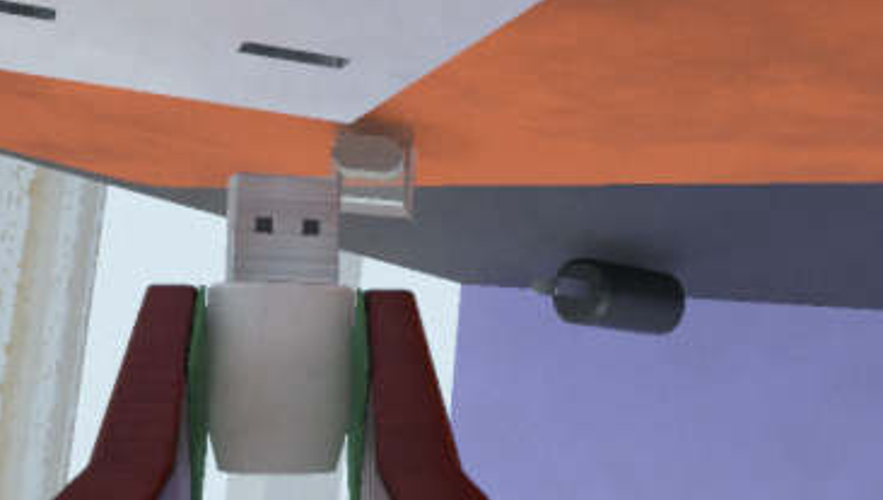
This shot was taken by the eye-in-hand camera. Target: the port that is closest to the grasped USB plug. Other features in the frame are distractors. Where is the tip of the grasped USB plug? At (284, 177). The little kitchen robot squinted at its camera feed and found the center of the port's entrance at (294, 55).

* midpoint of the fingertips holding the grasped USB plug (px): (279, 371)
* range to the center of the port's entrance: 13.4 cm
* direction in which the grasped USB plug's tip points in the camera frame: [0.02, -0.99, 0.16]
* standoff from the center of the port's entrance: 14.6 mm
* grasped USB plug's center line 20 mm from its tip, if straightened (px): (264, 357)
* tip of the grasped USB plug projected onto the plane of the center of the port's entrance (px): (298, 52)

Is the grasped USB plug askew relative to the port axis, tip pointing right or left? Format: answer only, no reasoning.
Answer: left

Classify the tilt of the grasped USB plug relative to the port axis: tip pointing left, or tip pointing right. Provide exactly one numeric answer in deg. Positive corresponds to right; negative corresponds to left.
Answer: -4.8

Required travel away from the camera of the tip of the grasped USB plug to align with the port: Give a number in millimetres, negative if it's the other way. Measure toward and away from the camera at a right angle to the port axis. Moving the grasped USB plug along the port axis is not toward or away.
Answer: 1.6

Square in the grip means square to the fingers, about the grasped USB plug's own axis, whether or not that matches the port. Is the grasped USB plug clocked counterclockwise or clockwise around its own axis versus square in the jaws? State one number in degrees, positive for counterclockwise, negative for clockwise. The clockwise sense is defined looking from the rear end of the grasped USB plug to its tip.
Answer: -12.5

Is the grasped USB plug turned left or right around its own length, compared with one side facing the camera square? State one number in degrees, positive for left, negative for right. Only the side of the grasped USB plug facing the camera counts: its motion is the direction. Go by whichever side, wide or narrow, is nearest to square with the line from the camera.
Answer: -12.6
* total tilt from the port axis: 4.8 deg
